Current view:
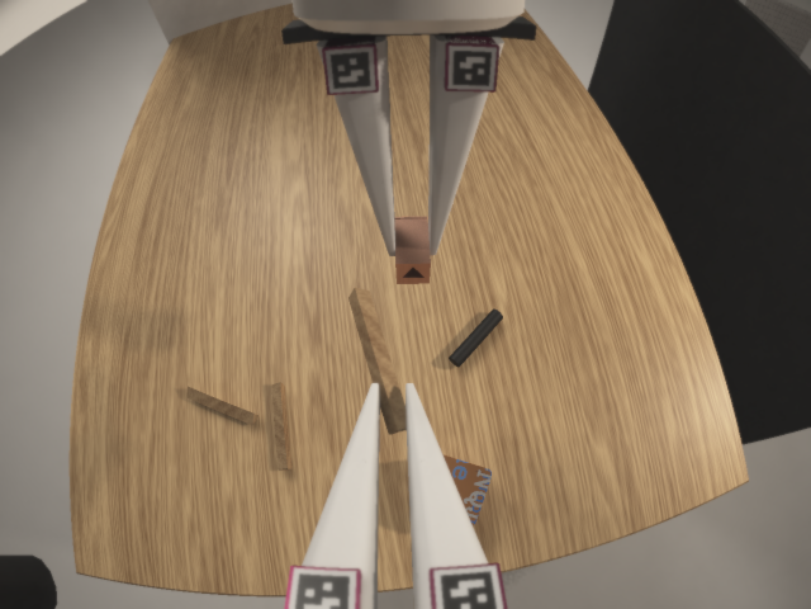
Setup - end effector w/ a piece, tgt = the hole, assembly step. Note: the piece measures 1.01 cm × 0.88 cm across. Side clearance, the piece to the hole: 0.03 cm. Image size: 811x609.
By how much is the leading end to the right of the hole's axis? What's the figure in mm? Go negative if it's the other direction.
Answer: -25.6
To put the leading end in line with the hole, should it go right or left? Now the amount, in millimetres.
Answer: Right, 25.6 mm
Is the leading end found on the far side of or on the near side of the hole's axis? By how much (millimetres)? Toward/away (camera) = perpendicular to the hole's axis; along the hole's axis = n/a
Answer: Near side, 6.8 mm
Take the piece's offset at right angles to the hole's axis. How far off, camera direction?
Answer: 6.8 mm too close to the camera.
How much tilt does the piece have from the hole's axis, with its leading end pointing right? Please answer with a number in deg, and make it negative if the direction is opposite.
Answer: -16
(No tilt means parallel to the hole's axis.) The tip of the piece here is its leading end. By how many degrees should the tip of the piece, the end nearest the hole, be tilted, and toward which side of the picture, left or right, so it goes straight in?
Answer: 16° to the right
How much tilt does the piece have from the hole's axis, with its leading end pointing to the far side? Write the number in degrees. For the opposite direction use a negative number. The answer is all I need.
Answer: -7
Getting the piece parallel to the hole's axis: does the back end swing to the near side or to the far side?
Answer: Near side
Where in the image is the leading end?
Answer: (357, 291)
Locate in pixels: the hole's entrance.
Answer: (413, 274)
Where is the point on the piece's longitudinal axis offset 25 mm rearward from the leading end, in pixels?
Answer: (372, 343)
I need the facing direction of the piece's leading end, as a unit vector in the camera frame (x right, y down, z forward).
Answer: [-0.30, -0.89, 0.34]
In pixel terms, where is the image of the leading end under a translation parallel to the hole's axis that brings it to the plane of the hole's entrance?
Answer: (358, 266)
